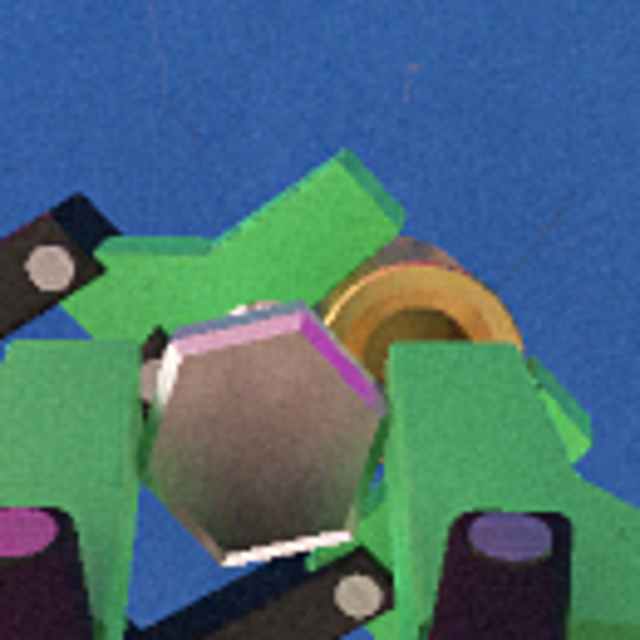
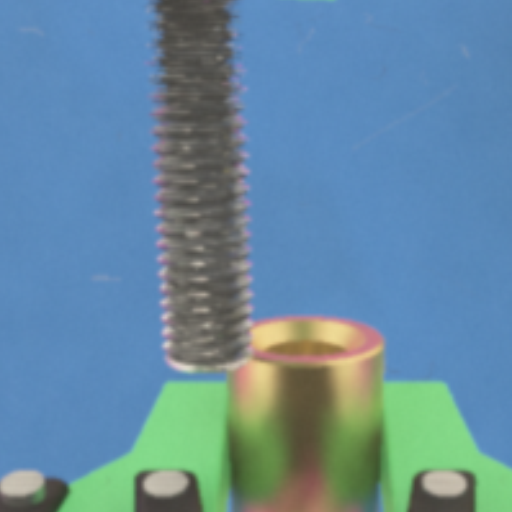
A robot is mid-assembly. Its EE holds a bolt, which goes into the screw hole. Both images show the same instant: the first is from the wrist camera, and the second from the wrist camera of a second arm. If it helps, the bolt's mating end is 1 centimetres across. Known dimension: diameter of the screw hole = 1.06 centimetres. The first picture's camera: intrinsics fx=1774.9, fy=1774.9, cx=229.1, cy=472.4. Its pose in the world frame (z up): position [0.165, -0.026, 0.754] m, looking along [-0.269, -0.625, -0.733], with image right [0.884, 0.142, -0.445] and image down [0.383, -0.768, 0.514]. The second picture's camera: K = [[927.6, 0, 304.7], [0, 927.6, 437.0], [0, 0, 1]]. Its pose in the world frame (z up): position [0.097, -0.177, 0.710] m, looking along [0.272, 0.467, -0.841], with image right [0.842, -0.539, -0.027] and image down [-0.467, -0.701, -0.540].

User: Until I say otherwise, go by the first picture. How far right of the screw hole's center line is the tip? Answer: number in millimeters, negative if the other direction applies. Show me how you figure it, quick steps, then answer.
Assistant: Tip at (264, 353), screw hole at (420, 367)
Gap along the axis ≈ 0.3 mm
Pushed straight in, it lands at (264, 352)
Its miss has a component of 155.6 px left
Scale that way ≈ 11.0 px/mm
Offset = 155.6 / 11.0 = 14.1 mm
=> -14.1

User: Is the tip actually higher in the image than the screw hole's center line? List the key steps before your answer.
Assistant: Tip at (264, 353), screw hole at (420, 367)
Gap along the axis ≈ 0.3 mm
Pushed straight in, it lands at (264, 352)
Its miss has a component of 14.1 px up in the image
Scale that way ≈ 10.92 px/mm
Offset = 14.1 / 10.92 = 1.3 mm
=> Yes
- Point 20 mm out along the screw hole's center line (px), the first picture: (441, 401)
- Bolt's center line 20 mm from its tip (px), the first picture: (263, 385)
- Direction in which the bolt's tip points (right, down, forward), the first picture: [0.02, -0.20, 0.98]
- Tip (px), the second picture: (209, 359)
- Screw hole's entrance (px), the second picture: (305, 337)
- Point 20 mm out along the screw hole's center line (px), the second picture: (305, 164)
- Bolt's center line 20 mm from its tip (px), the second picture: (201, 172)
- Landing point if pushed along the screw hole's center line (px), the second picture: (209, 362)

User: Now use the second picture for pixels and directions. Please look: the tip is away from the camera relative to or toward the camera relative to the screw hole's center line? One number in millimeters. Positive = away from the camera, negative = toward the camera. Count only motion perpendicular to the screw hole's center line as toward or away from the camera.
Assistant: -8.9
